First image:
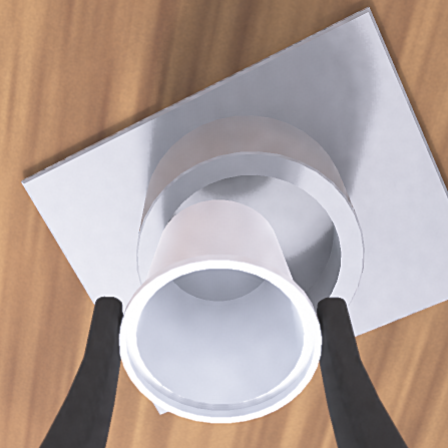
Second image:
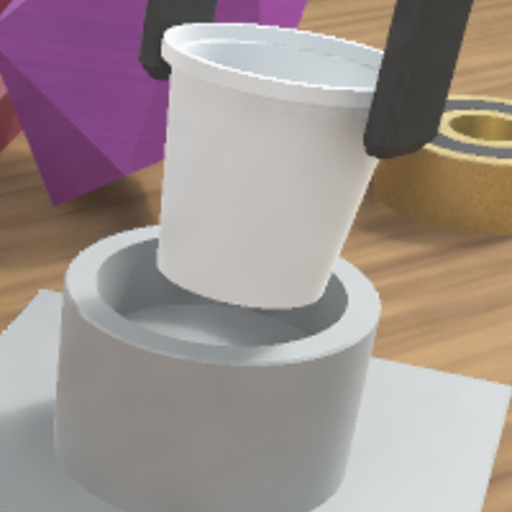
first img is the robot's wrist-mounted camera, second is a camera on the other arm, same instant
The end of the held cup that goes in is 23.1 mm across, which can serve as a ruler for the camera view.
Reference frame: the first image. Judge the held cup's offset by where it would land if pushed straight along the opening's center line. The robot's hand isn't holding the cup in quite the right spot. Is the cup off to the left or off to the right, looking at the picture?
It's off to the left.
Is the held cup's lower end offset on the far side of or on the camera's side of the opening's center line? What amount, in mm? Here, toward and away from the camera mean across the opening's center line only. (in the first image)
4.5 mm to the camera's side
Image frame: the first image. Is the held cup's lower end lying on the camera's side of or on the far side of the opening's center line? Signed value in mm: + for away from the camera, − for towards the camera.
-4.5
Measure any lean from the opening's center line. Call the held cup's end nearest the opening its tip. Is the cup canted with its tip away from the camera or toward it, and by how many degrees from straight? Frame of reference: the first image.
Tip toward the camera, 7°
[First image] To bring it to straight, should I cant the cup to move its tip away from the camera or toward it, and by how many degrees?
Tip away from the camera, 7°
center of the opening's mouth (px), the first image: (248, 261)
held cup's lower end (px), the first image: (218, 252)
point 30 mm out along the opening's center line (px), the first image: (256, 333)
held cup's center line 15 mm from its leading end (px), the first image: (218, 296)
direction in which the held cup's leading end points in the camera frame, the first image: [0.09, -0.51, 0.86]
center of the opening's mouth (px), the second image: (220, 286)
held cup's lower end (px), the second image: (239, 275)
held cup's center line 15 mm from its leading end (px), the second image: (264, 168)
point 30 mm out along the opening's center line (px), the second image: (249, 79)
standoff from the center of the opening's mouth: 5.4 mm
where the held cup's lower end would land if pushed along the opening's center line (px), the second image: (234, 310)
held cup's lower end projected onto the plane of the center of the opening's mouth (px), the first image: (217, 242)
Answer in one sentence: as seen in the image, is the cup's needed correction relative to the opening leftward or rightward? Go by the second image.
Its needed correction is leftward.
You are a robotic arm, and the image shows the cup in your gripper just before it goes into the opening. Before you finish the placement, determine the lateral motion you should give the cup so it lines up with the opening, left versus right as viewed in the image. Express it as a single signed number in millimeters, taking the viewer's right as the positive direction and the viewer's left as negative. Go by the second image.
-2.4 mm
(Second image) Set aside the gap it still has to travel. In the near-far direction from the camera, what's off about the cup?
It's too near the camera.
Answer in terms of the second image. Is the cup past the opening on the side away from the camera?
No
